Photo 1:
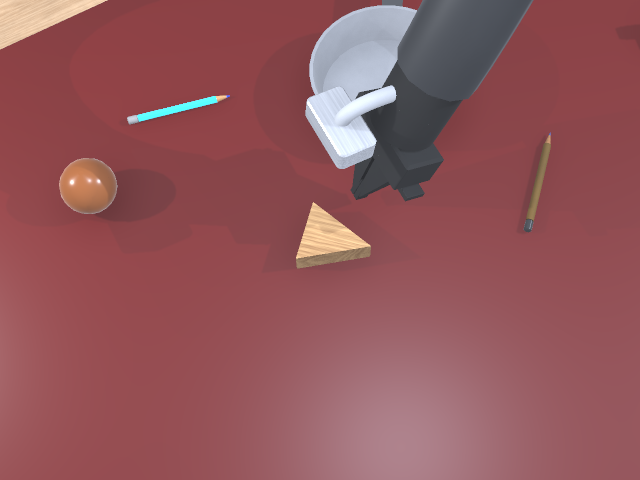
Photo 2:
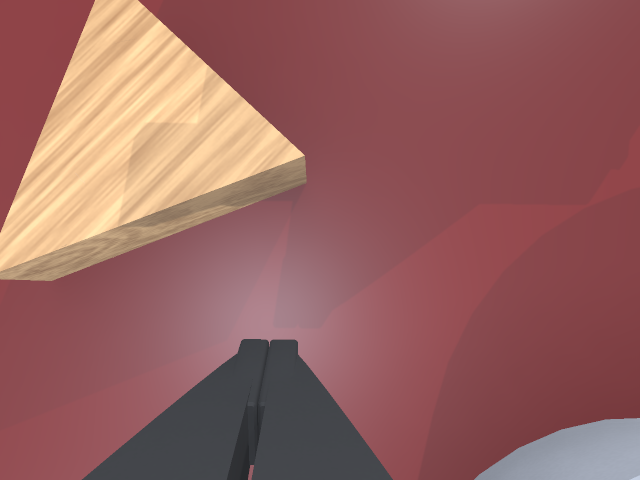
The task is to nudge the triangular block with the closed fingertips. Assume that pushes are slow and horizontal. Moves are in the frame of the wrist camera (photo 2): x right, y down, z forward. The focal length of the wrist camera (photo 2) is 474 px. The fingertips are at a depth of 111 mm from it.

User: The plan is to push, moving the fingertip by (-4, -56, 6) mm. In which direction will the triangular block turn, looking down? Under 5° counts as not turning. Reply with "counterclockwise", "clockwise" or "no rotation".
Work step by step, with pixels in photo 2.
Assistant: The push goes from (270, 365) to (258, 130).
In photo 2, it goes mostly up.
The center of mass is at (153, 149).
The push's line passes right of the center of mass.
Pushing up, right of the center of mass, turns it counterclockwise.
Answer: counterclockwise
